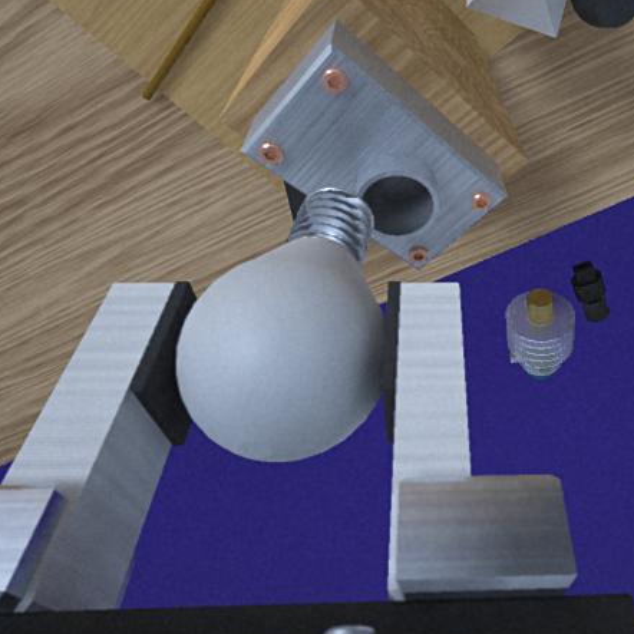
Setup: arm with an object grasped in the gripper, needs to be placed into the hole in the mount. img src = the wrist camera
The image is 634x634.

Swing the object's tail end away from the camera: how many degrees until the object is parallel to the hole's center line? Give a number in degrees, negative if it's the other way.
-6

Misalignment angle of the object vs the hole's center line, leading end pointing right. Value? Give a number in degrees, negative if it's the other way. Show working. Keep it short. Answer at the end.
Leading end at [338, 214]
50 mm back along its center line: [267, 415]
If it were straight, that would be at [316, 399]
The difference has a component of 52.0 px left
At about 6.51 px/mm, that's 52.0 / 6.51 = 8.0 mm
Its tail end leans asin(8.0 / 50) = 9° that way, so its leading end points right
So: 9

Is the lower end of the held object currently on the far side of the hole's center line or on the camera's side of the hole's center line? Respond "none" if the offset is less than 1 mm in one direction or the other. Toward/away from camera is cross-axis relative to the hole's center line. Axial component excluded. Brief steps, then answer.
Leading end at [338, 214], hole at [397, 206]
Gap along the axis ≈ 7.5 mm
Pushed straight in, it lands at [340, 196]
Its miss has a component of 7.6 px towards the camera
Scale that way ≈ 3.4 px/mm
Offset = 7.6 / 3.4 = 2.2 mm
So: Camera's side
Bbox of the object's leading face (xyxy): [305, 187, 371, 238]
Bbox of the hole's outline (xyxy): [360, 175, 433, 235]
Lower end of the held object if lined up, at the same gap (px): [397, 225]
